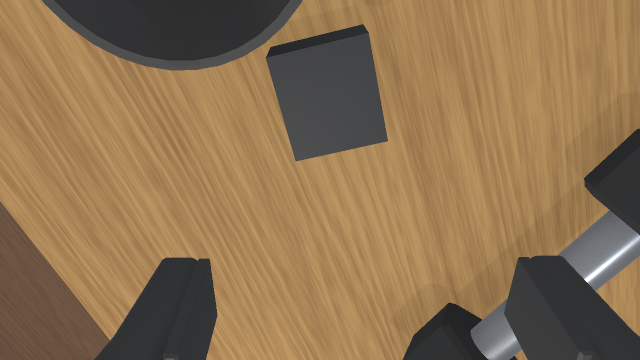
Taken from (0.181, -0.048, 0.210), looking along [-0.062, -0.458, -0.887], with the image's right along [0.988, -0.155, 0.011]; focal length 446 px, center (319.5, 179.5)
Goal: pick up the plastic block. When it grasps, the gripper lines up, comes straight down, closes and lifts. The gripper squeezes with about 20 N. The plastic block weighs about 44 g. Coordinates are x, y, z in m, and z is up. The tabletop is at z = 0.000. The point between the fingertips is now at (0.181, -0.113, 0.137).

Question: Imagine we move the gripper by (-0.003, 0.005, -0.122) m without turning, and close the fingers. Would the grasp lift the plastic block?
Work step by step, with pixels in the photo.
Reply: Open fingertips: (259, 96) and (399, 96)
Their height above the table: 0.015 m
Way in: clear.
The fingers overlap it by 0.008 m from their tips.
Width at the pads: 0.047 m
Once gripped, the pads press on it about 15° from head-on.
Weight: about 44 g
Center of mass: (328, 93), 0.000 m horizontally from the middle of where it's gripped
The pads can hold that.
Answer: Yes

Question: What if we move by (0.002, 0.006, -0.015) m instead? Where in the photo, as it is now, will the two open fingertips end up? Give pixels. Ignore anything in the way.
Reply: (228, 224) and (495, 223)

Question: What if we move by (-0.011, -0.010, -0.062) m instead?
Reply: (227, 192) and (408, 192)

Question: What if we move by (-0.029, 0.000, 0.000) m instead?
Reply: (82, 304) and (373, 302)
